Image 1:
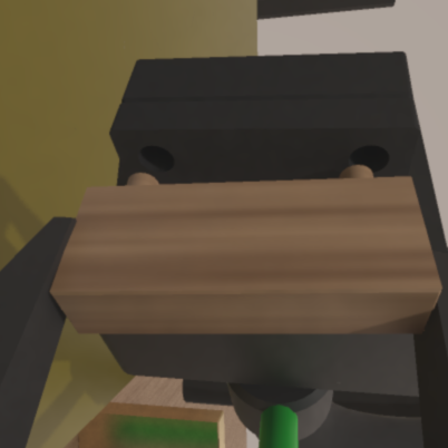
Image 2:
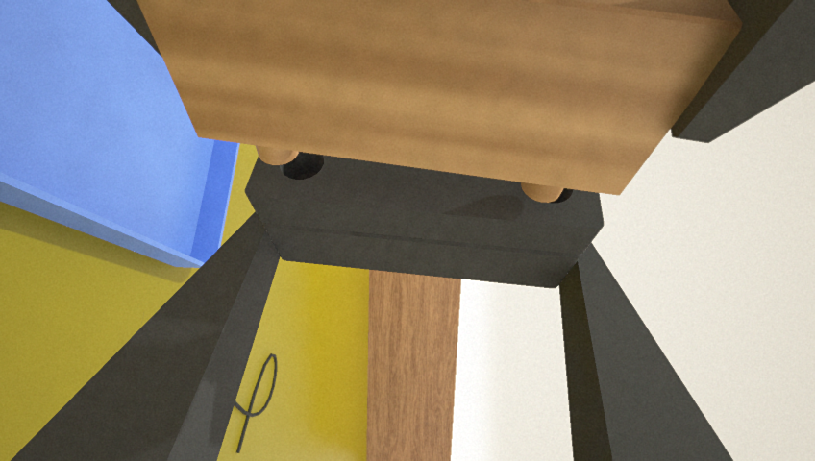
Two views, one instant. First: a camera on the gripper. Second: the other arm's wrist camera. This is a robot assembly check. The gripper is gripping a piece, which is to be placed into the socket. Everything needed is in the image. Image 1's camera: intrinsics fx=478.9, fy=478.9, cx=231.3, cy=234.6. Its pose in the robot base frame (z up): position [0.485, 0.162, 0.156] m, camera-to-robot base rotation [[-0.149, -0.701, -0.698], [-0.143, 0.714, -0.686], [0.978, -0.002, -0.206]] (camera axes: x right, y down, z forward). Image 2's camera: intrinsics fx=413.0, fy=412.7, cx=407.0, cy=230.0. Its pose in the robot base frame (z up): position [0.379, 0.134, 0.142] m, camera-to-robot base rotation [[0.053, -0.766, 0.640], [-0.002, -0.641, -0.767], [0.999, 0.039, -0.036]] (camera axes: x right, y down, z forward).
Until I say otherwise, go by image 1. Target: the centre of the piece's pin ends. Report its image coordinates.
(247, 178)
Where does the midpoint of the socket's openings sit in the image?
(259, 159)
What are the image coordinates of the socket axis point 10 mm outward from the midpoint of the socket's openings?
(254, 199)
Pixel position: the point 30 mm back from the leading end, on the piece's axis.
(240, 312)
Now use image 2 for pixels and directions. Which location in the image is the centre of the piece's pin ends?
(408, 171)
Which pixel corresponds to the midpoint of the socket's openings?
(423, 173)
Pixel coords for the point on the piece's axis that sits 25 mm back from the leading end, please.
(426, 10)
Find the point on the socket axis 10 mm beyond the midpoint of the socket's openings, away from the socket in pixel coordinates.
(426, 129)
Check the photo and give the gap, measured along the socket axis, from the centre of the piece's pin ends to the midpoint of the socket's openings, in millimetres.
3 mm
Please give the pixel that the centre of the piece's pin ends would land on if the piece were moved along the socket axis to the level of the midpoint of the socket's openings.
(408, 183)
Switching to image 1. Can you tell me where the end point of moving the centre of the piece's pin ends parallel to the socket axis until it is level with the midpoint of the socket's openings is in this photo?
(248, 168)
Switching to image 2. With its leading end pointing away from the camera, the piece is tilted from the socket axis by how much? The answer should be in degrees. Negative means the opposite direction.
-3.9
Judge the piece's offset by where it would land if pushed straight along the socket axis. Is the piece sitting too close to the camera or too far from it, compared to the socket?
Too close
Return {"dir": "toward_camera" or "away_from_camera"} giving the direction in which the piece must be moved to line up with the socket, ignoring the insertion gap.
{"dir": "away_from_camera"}
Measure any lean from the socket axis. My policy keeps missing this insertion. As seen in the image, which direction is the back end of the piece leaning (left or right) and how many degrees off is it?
Right, 4.1 degrees
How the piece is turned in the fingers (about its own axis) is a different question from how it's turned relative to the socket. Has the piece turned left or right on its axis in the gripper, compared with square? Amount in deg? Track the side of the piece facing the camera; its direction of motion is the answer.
right, 6.3°
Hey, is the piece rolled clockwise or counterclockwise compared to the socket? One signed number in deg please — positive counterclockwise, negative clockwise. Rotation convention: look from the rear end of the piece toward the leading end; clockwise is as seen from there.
-0.3
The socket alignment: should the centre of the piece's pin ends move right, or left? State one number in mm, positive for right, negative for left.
2
